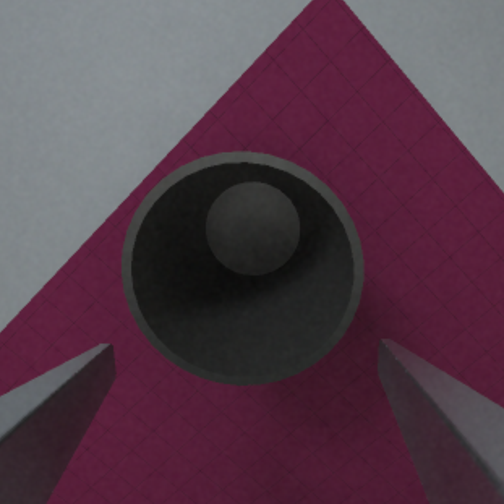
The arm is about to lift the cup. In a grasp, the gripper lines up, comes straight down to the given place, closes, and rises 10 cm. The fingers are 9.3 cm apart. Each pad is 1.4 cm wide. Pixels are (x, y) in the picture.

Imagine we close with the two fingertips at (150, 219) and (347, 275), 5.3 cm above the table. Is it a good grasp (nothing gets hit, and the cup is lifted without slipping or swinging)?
Yes.
